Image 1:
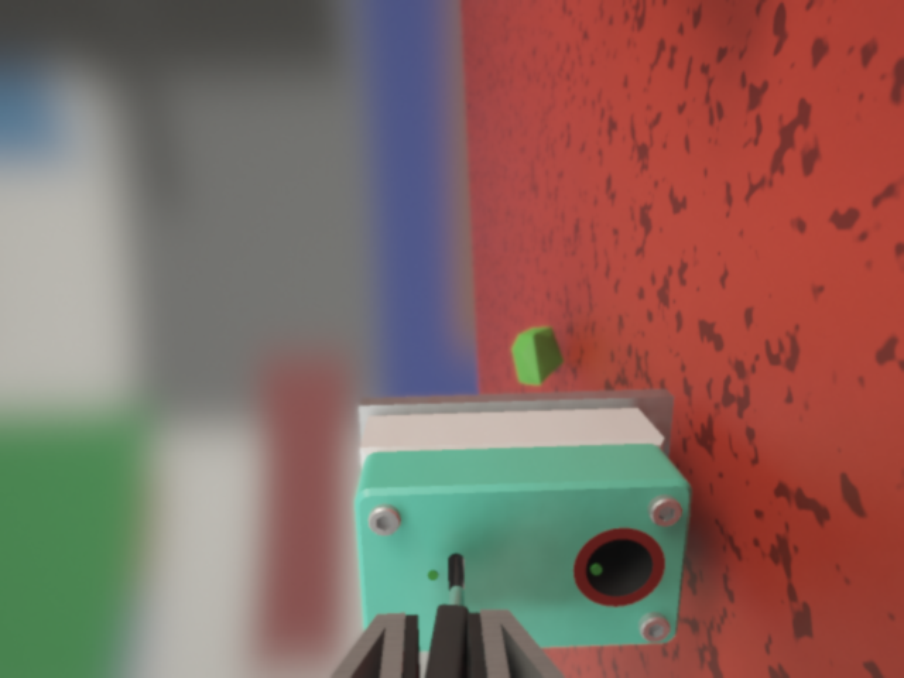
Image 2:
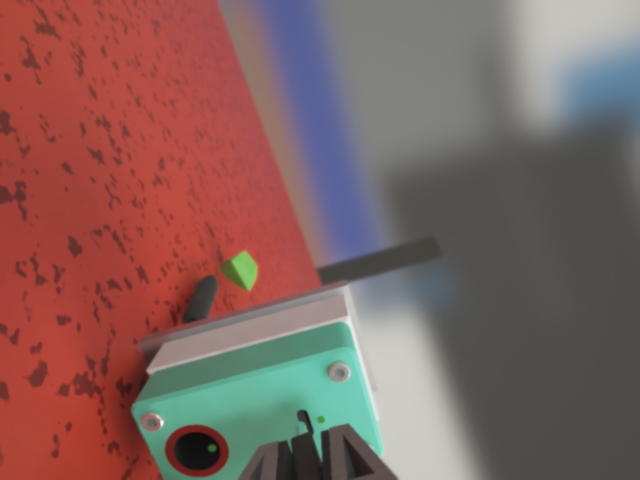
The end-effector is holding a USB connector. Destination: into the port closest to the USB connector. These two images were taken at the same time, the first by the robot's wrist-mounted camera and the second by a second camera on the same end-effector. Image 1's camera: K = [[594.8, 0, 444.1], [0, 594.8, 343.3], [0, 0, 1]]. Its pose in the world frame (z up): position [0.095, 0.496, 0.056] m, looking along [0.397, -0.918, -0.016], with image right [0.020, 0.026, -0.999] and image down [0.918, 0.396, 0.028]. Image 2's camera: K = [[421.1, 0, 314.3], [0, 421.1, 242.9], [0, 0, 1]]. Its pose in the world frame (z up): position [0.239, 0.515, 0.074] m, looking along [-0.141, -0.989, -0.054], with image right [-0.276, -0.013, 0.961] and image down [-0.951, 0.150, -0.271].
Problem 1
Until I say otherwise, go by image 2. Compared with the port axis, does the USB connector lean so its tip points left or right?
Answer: left
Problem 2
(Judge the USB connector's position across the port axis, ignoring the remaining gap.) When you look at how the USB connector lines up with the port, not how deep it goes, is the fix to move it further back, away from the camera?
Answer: Yes
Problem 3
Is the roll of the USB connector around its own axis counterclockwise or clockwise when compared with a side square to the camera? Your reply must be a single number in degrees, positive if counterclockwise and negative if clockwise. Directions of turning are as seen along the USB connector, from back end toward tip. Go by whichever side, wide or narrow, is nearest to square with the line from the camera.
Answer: 7
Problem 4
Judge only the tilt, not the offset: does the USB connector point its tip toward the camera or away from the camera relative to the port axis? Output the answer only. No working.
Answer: away
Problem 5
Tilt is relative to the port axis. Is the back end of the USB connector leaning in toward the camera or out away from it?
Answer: toward
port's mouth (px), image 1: (456, 573)
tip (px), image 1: (457, 604)
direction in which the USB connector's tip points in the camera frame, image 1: [0.12, -0.28, 0.95]
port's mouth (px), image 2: (305, 423)
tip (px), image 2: (303, 434)
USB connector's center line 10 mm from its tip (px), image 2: (309, 463)
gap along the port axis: 6.3 mm
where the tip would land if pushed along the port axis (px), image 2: (303, 418)
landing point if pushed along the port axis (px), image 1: (456, 581)
